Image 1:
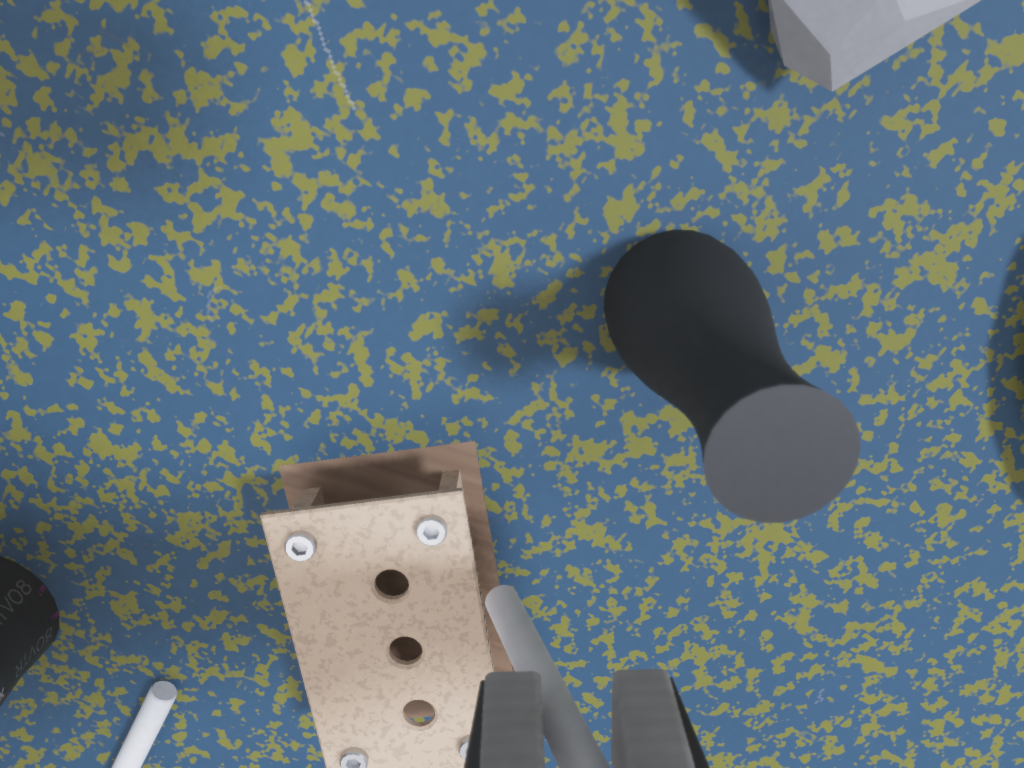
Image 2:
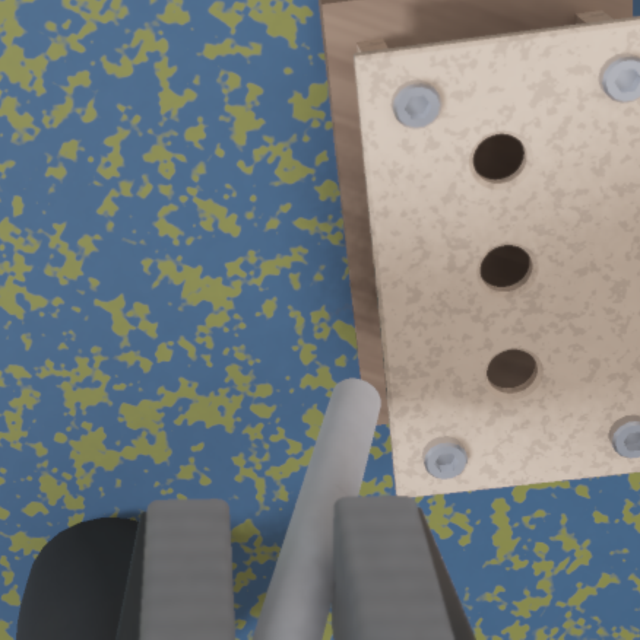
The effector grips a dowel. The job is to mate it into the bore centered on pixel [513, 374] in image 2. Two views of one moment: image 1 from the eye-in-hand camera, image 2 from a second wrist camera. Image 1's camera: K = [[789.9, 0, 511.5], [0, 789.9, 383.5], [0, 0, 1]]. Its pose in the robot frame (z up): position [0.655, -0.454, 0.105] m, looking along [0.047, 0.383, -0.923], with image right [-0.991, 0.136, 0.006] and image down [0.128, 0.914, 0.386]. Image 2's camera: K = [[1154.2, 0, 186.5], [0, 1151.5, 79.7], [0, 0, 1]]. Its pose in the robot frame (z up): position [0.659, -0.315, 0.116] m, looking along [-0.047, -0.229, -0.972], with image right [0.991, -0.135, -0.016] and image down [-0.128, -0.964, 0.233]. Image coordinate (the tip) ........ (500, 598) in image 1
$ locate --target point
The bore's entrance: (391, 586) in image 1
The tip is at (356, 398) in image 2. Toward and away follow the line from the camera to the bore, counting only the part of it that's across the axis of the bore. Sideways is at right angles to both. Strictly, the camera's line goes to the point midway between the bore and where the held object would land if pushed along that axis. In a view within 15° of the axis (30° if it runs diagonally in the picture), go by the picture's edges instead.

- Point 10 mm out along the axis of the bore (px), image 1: (380, 624)
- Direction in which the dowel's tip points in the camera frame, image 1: [-0.28, -0.30, 0.91]
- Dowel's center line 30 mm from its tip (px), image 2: (298, 600)
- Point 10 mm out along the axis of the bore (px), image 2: (539, 429)
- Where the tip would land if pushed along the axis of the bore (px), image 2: (351, 377)
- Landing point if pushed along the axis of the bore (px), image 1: (501, 584)
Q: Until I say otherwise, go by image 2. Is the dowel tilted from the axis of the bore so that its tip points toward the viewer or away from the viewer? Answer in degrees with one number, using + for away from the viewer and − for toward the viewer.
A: 6
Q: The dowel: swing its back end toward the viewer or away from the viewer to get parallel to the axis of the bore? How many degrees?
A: Away, 6 degrees
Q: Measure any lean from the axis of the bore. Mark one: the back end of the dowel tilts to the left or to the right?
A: left
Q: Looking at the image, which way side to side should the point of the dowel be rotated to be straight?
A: Left
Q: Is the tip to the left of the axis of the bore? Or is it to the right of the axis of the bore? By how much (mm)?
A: Left, 16 mm
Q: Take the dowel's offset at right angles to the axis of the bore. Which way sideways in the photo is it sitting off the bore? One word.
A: left
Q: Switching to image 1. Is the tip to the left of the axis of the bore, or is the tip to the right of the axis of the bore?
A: Right
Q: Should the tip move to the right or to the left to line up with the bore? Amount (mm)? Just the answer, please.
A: Left, 17 mm
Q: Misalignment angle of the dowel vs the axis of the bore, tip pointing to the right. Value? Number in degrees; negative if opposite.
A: -16
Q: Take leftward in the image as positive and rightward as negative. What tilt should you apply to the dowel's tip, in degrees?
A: -16°
